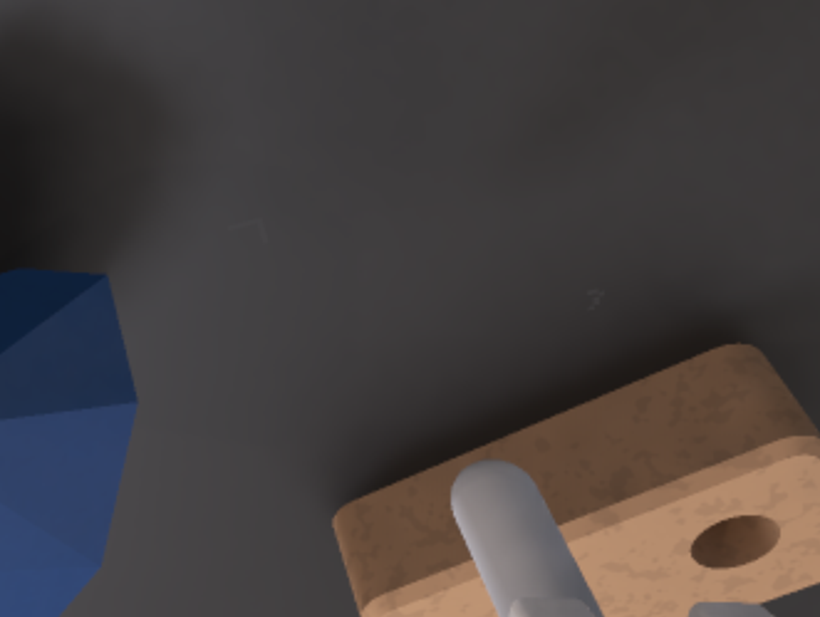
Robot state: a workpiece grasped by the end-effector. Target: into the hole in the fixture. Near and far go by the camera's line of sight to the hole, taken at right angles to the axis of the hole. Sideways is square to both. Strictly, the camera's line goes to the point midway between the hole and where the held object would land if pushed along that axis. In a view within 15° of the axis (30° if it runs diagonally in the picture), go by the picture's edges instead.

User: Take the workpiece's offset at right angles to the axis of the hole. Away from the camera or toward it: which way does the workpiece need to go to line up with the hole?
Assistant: away

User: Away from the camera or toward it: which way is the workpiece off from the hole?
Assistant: toward

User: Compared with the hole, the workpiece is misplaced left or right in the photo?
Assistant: Left

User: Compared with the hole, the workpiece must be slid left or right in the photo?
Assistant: Right

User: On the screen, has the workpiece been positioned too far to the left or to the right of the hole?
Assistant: It has been positioned too far to the left.

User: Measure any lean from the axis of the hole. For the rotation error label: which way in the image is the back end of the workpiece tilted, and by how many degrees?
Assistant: Right, 2°

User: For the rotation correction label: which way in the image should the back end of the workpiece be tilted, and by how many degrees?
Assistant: Left, 2°

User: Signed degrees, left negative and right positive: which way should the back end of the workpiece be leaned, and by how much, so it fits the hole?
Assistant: -2°
